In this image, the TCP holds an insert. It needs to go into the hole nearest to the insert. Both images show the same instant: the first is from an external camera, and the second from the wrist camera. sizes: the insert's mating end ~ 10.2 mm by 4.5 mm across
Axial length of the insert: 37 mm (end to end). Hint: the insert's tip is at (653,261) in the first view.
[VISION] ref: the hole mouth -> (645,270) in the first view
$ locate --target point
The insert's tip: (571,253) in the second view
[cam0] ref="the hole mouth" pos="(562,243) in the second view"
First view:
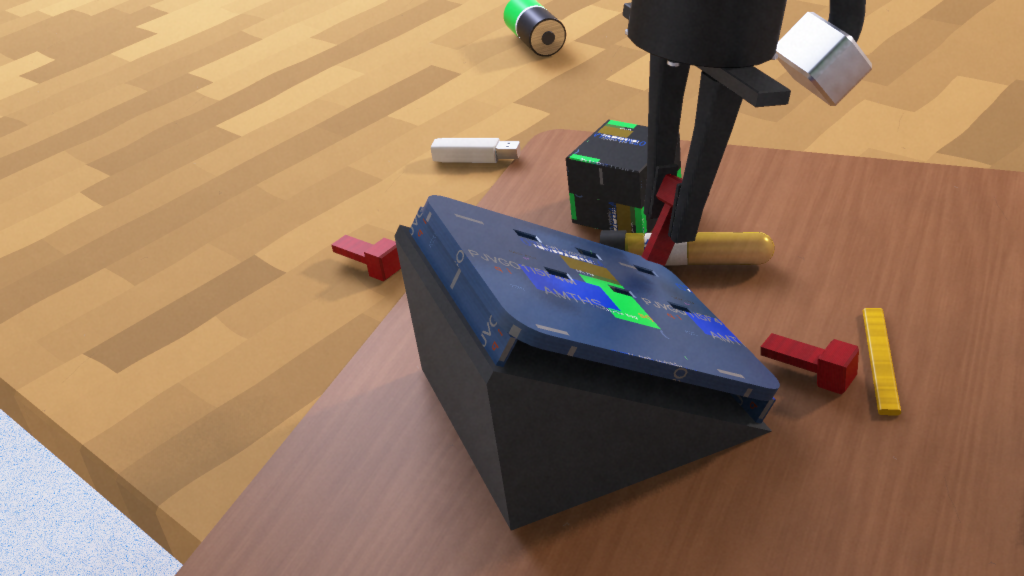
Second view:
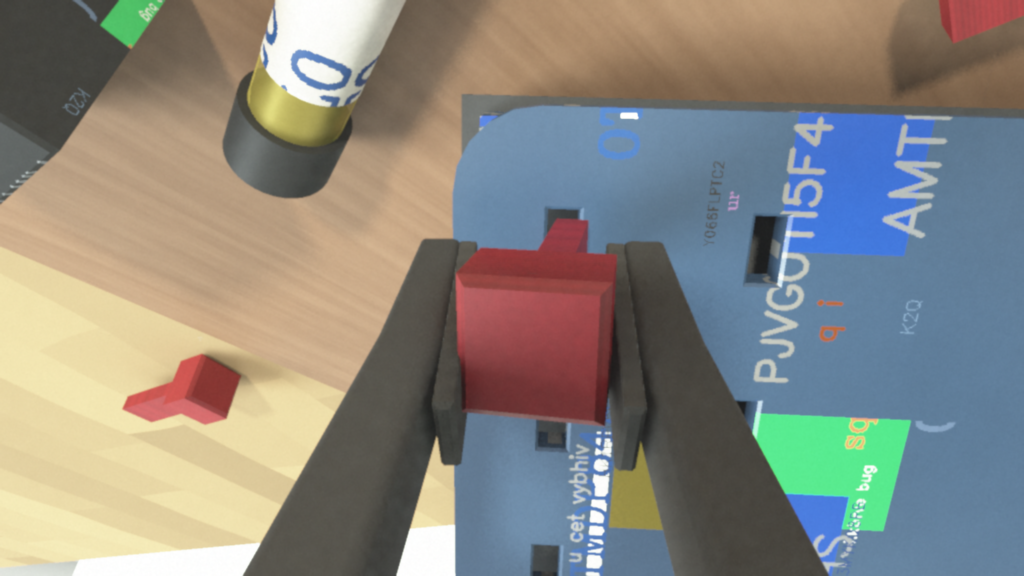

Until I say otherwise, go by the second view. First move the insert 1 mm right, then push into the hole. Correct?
No. That move goes the wrong way. Tilt the insert's back end 8° right, pivoting on its tip. Shift the insert 1 mm left. Then guide it straight in.
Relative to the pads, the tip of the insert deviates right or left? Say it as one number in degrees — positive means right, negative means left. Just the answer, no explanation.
8
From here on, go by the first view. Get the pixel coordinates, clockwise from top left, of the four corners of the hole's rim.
(633,265), (652,270), (657,276), (639,270)
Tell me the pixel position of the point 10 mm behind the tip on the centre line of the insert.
(662,239)
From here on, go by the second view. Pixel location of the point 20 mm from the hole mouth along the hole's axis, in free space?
(566,285)
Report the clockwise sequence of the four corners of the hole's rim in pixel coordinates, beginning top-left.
(547,209), (580,210), (576,277), (545,276)
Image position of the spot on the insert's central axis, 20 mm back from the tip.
(553,297)
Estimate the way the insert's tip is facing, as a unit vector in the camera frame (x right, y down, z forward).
[0.19, -0.30, 0.93]
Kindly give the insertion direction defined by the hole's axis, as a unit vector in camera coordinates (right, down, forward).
[0.05, -0.32, 0.95]
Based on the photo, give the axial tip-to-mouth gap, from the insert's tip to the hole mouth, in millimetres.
5
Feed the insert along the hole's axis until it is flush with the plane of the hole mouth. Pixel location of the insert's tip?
(570,244)
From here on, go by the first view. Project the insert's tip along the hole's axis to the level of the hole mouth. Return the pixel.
(647,271)
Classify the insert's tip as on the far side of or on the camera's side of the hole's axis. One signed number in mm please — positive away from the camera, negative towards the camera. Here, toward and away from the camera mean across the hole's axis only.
-1
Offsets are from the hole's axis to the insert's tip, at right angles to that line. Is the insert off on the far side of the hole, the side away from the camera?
No
